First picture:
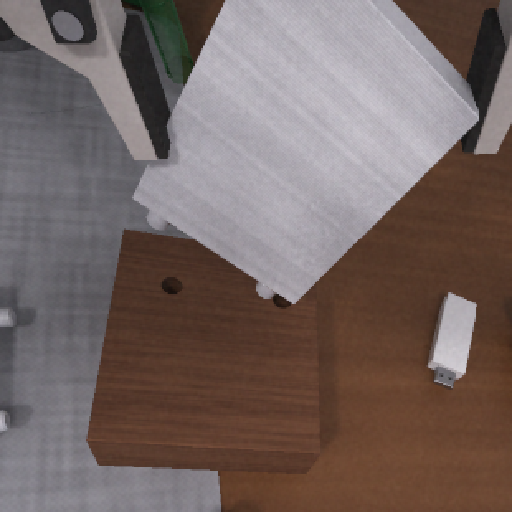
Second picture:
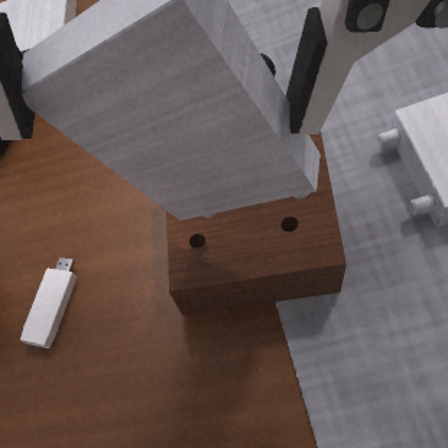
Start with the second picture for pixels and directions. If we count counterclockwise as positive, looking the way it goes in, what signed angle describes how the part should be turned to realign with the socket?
14°

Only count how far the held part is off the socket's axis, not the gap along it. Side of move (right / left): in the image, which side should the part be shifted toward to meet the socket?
Left

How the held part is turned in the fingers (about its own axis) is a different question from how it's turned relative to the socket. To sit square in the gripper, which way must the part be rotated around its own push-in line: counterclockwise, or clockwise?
It must be rotated counterclockwise, by 12 degrees.

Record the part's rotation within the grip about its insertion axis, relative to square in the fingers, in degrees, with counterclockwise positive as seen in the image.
-12°

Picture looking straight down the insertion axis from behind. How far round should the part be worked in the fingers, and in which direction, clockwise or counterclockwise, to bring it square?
12° counterclockwise

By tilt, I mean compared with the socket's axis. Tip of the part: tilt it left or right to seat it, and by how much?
Left by 23°

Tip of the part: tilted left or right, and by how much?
Right by 23°

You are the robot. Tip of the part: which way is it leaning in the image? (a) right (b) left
a

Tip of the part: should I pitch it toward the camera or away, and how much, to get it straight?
Toward, 3°

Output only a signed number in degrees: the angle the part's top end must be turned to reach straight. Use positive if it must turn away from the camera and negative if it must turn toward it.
3

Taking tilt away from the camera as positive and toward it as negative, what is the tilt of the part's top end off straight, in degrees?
-3°
